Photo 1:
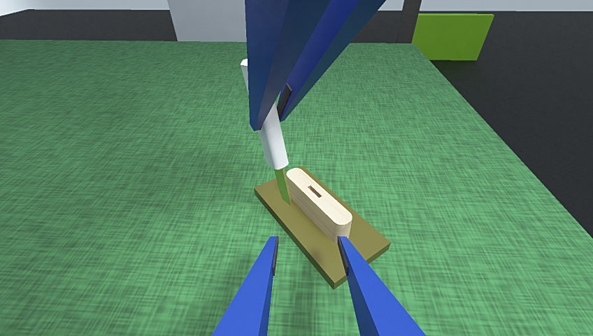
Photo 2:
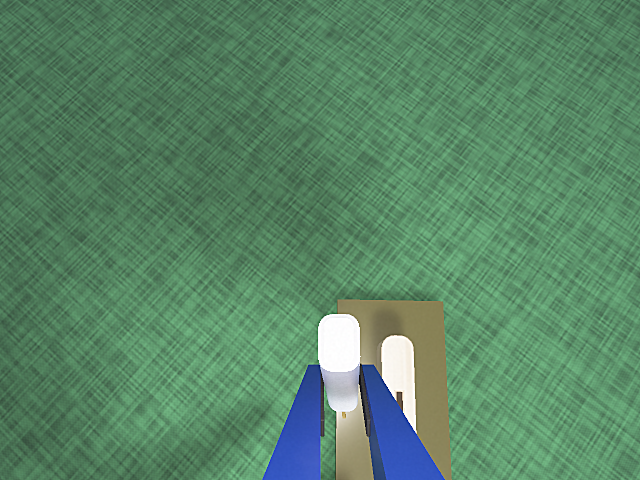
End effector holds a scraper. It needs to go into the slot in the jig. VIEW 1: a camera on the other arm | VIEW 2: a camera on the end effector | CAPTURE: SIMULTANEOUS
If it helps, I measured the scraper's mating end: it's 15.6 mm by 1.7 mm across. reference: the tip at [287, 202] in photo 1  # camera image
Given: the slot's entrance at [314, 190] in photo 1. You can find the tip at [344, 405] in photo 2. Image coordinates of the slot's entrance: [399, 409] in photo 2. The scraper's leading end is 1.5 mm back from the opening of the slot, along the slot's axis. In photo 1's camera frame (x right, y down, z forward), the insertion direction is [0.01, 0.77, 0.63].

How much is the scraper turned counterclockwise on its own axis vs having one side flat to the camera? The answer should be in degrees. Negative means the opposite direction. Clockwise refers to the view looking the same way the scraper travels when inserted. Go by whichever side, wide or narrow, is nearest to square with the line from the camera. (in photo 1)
+25
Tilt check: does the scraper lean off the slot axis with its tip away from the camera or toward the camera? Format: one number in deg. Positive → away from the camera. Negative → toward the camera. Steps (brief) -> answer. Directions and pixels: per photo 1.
If it were straight, the scraper would be seen about 44° from end-on
It's seen about 52° from end-on
Its tail end leans 52 - 44 = 8° away from the camera, so its tip points toward the camera
Answer: -8
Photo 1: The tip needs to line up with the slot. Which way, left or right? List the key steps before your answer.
Tip at [287, 202], slot at [314, 190]
Gap along the axis ≈ 1.5 mm
Pushed straight in, it lands at [287, 203]
Its miss has a component of 27.5 px left
Scale that way ≈ 1.11 px/mm
Offset = 27.5 / 1.11 = 24.8 mm
Answer: Right
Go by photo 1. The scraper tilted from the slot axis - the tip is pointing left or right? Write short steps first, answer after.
Tip at [287, 202]
50 mm back along its center line: [275, 152]
If it were straight, that would be at [285, 156]
The difference has a component of 10.7 px left
At about 1.3 px/mm, that's 10.7 / 1.3 = 8.2 mm
Its tail end leans asin(8.2 / 50) = 9° that way, so its tip points right
Answer: Right
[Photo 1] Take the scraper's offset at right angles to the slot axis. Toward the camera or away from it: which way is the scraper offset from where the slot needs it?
Toward
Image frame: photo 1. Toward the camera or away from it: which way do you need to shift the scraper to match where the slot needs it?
Away
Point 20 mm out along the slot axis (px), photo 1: [315, 174]
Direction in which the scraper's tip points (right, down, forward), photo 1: [0.17, 0.84, 0.52]
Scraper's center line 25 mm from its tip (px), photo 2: [343, 396]
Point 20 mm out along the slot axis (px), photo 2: [405, 410]
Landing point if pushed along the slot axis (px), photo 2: [343, 405]
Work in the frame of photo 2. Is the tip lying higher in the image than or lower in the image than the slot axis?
Higher
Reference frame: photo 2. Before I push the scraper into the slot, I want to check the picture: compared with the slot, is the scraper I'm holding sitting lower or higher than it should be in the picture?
higher
